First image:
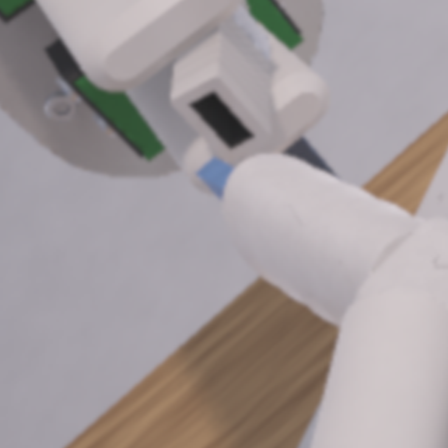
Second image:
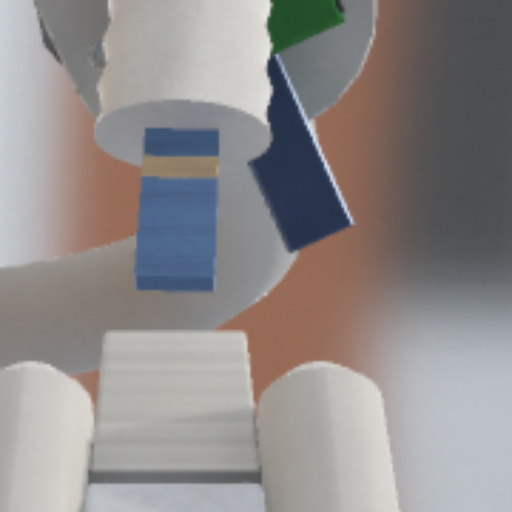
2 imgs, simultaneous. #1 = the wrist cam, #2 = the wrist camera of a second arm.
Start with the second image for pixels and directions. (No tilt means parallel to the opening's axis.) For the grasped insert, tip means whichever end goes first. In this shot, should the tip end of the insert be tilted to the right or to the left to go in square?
It should be tilted to the right.

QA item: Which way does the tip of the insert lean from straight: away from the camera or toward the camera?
The tip leans 32° away from the camera.
